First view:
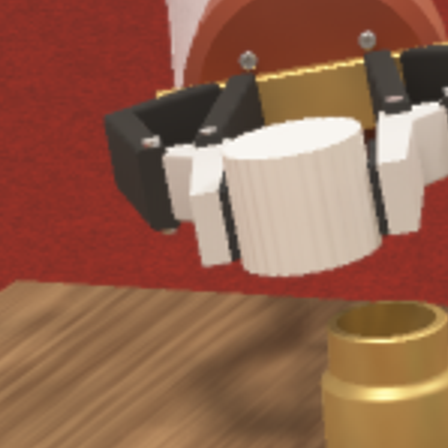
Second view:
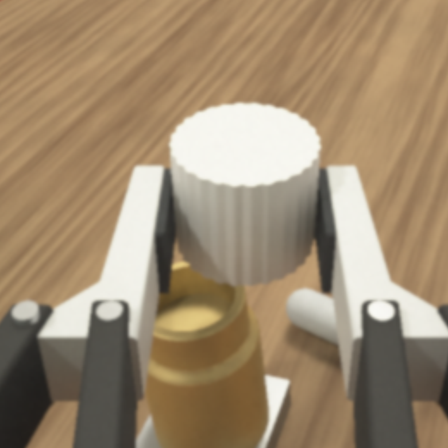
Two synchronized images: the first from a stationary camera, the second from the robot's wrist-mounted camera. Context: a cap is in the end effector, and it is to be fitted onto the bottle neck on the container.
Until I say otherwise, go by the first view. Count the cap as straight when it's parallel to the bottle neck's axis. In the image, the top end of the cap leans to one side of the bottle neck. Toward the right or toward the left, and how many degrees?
Toward the left, 6°
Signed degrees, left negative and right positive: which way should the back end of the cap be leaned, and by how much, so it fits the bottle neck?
+6°
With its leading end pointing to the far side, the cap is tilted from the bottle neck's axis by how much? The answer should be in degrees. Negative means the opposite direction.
-1
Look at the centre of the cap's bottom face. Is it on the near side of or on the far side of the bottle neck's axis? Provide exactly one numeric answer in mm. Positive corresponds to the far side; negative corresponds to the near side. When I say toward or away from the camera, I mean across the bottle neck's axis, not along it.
0
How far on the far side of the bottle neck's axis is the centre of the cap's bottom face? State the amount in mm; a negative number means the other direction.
0
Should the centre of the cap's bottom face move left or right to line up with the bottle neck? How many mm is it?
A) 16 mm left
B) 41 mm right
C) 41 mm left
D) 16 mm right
D
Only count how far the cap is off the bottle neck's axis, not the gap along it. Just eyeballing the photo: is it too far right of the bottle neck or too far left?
It's too far left.
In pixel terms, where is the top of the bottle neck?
x=386, y=319
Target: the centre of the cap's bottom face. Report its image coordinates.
x=312, y=252
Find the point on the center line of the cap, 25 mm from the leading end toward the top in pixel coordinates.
x=293, y=152
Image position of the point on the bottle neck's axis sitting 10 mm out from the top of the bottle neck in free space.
x=383, y=279
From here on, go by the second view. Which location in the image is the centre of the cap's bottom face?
x=245, y=237
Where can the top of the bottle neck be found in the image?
x=189, y=296
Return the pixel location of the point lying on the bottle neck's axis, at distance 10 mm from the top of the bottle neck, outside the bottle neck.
x=184, y=267
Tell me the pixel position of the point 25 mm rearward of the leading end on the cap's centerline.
x=245, y=154
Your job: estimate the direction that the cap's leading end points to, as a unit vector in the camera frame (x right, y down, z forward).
[0.00, 0.84, 0.54]
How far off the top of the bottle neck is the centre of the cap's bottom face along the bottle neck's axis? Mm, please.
18 mm
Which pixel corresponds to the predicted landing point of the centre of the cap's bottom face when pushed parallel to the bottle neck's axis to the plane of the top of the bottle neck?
x=251, y=291
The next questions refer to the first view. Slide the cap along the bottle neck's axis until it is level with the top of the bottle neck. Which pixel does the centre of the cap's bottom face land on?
x=318, y=324
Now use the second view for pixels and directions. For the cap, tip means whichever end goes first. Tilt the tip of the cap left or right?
Right
